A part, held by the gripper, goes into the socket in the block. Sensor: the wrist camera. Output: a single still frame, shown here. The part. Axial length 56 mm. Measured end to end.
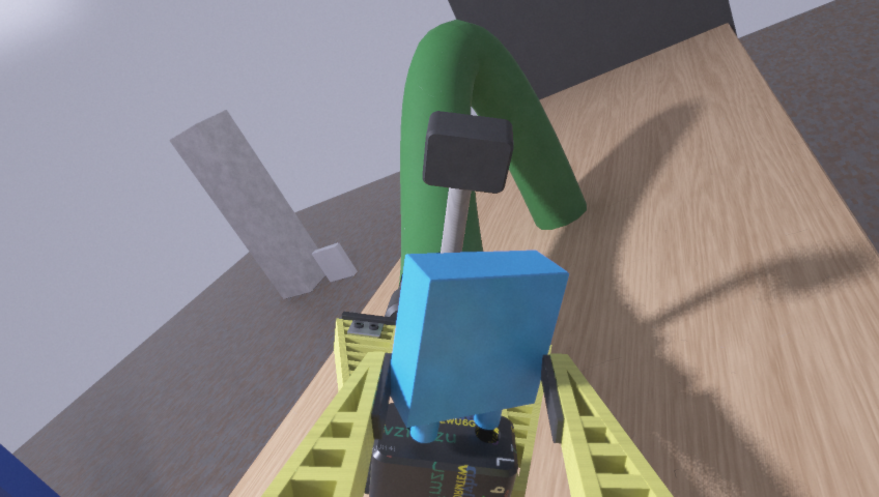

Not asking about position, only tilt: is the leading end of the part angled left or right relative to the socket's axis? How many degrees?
1 degree left
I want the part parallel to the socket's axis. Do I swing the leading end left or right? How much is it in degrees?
1 degree right
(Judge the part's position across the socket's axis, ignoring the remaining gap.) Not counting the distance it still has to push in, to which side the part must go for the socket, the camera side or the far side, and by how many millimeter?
To the far side, 2 mm.
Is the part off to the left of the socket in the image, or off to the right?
It's off to the right.
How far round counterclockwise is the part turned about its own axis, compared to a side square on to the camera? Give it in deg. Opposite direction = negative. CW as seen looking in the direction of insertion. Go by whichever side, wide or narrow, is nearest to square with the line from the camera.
34
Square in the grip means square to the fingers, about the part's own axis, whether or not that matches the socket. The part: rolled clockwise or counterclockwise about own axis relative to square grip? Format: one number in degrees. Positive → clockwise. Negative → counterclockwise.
-27
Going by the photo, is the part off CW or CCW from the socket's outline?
It's off 26° CCW.
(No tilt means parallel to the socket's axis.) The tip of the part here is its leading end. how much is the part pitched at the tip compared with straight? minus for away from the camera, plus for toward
+6°
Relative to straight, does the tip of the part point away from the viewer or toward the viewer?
toward
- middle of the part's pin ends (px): [455, 428]
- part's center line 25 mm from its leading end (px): [469, 360]
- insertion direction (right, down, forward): [-0.11, 0.88, 0.46]
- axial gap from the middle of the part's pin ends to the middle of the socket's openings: 0.3 cm
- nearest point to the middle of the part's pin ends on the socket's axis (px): [454, 422]
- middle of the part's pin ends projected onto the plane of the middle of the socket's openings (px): [454, 434]
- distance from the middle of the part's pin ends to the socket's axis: 0.2 cm
